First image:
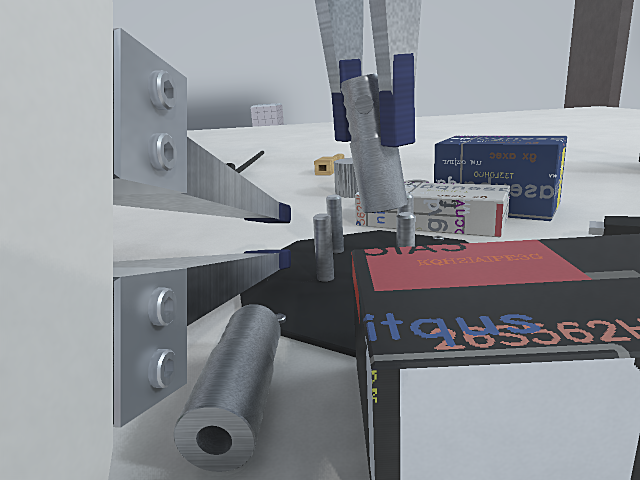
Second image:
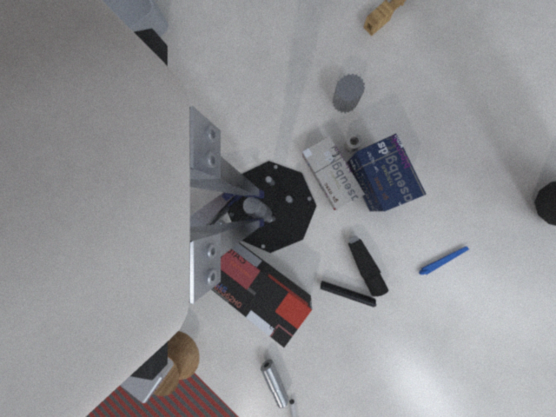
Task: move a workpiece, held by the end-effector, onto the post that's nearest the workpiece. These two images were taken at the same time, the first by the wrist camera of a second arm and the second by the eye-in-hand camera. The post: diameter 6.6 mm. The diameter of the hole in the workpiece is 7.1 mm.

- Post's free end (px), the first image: (405, 214)
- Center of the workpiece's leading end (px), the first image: (384, 207)
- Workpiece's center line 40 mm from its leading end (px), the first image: (364, 92)
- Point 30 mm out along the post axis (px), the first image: (405, 126)
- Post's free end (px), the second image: (269, 219)
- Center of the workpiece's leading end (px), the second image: (264, 213)
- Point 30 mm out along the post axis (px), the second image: (263, 220)
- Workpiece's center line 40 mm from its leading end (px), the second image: (252, 206)
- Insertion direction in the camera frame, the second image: [0.14, 0.01, 0.99]
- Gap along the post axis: 2.2 mm
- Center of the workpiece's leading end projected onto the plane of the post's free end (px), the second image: (264, 213)
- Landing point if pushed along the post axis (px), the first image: (384, 213)
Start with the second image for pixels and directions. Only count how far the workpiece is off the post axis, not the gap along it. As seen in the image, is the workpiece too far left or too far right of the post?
Too far left
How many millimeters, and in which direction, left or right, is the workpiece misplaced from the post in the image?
4.6 mm, left
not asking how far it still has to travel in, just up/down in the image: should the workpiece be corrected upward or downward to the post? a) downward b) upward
a
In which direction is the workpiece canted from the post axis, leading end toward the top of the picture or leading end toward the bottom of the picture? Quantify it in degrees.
Down, 10°
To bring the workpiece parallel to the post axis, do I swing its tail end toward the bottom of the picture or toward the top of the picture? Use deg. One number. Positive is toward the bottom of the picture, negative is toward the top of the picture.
10
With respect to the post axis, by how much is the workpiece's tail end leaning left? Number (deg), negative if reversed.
3
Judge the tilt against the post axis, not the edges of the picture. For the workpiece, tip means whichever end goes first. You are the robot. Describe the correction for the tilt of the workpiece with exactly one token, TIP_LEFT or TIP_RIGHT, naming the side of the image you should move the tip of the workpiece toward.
TIP_LEFT
